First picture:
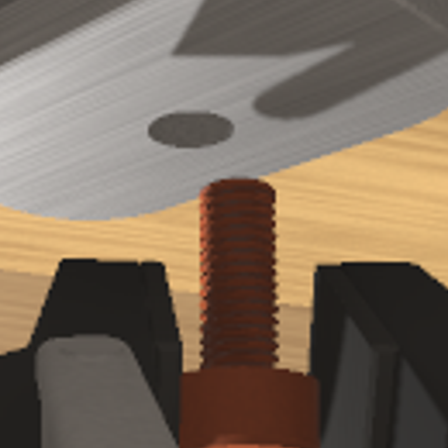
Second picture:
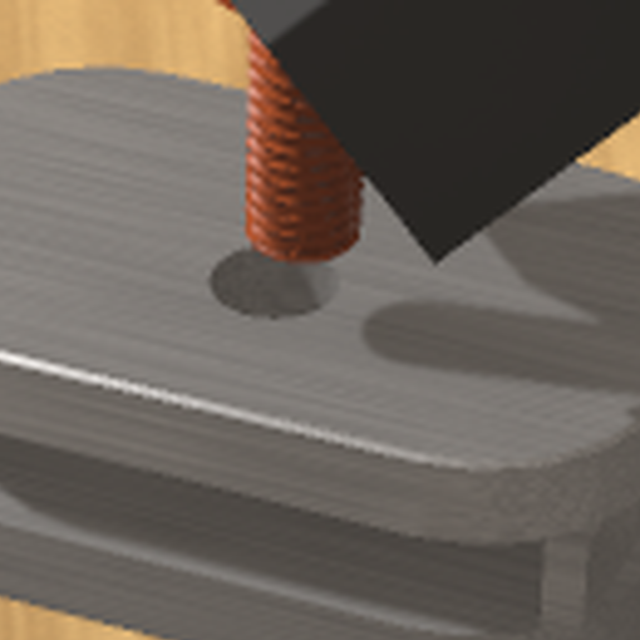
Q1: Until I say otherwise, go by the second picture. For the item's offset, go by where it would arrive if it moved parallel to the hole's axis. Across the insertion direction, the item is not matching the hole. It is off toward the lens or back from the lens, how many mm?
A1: Toward the lens, 4.3 mm.
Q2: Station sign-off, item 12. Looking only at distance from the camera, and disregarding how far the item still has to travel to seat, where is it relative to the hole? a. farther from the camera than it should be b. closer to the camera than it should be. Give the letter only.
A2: b
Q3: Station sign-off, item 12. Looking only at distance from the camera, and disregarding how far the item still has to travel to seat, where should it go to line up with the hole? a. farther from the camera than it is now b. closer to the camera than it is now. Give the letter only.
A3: a
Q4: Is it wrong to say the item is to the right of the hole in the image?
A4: No
